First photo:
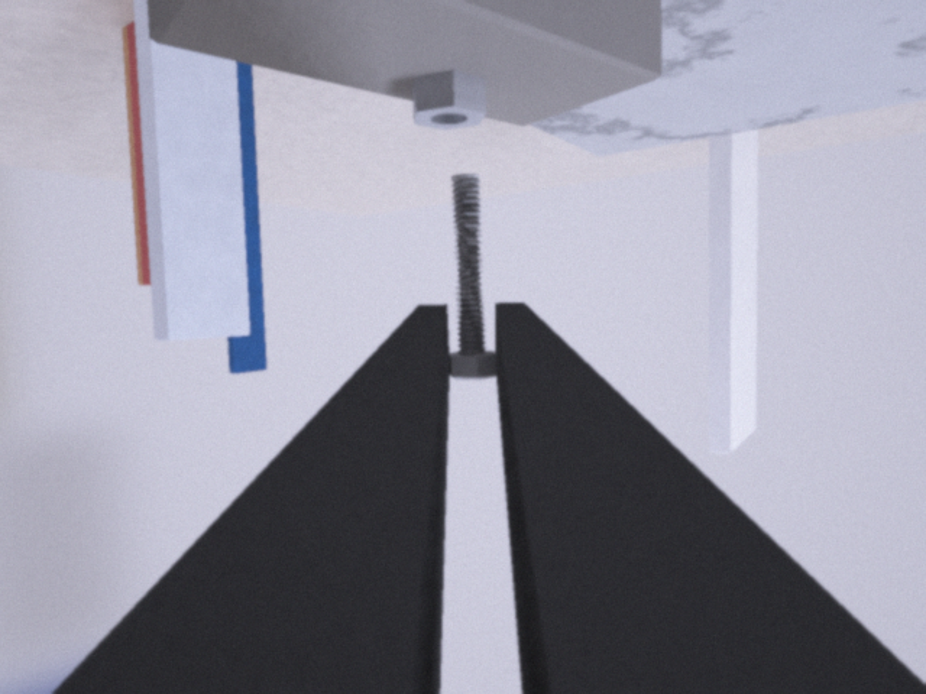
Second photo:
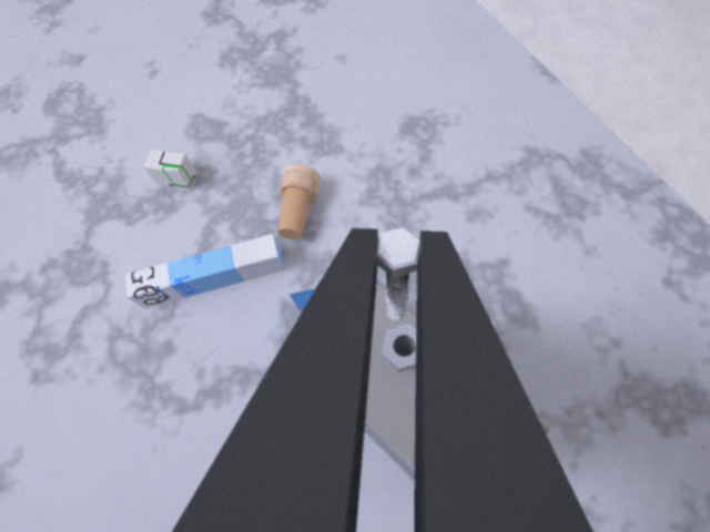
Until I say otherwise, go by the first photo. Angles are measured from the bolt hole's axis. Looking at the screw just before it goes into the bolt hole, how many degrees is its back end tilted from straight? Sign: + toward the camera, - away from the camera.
-3°
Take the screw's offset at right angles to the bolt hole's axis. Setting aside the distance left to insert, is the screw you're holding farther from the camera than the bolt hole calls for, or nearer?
Farther
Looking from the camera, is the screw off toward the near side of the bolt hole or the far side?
Far side
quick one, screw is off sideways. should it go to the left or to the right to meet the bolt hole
to the left
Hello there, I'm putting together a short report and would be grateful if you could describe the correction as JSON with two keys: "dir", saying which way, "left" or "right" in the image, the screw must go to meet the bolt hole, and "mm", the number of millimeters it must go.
{"dir": "left", "mm": 2.9}
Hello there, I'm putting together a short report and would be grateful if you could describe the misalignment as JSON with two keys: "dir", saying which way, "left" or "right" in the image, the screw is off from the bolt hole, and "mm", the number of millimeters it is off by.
{"dir": "right", "mm": 2.9}
